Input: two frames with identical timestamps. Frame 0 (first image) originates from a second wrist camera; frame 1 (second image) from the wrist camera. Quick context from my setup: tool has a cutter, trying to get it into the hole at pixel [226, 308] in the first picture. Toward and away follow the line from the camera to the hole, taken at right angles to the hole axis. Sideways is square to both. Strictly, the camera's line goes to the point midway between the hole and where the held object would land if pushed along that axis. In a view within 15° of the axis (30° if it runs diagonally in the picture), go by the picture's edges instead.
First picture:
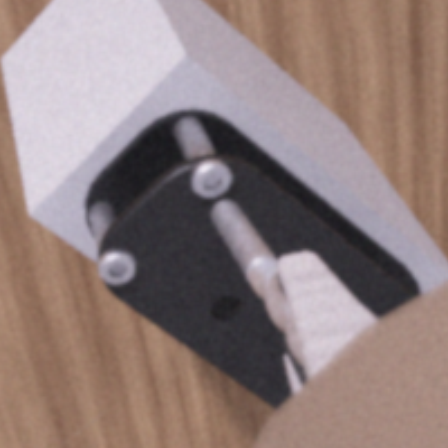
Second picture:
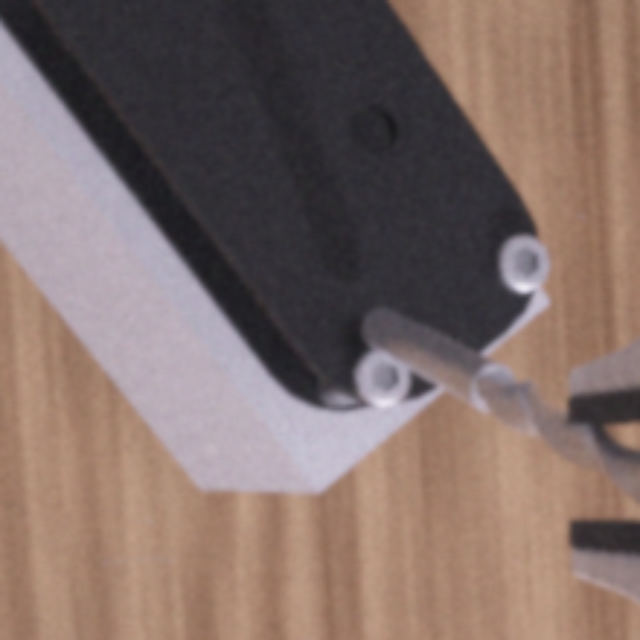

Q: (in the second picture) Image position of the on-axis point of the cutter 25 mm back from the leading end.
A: [467, 374]
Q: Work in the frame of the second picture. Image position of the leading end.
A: [380, 327]
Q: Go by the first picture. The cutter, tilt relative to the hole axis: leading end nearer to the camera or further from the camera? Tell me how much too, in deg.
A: 16° further
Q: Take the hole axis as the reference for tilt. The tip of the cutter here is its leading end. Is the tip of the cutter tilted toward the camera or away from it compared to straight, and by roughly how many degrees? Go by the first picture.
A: Away from the camera, 16°
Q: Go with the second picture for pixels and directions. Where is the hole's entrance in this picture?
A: [373, 129]
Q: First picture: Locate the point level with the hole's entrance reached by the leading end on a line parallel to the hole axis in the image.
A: [219, 201]
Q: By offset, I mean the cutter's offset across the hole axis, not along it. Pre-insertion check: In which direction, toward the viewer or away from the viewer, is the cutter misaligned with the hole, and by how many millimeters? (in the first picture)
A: Toward the viewer, 22 mm
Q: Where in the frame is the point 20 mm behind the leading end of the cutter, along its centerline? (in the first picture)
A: [248, 248]
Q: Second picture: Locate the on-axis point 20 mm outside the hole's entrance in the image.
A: [435, 84]
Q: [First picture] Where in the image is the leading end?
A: [225, 213]
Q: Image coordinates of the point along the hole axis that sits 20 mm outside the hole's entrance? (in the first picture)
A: [254, 377]
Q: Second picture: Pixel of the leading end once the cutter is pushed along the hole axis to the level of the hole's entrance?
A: [369, 331]
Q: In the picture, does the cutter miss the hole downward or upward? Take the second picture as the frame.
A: It misses downward in the picture.
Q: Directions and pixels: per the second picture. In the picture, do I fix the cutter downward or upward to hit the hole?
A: Fix it upward in the picture.
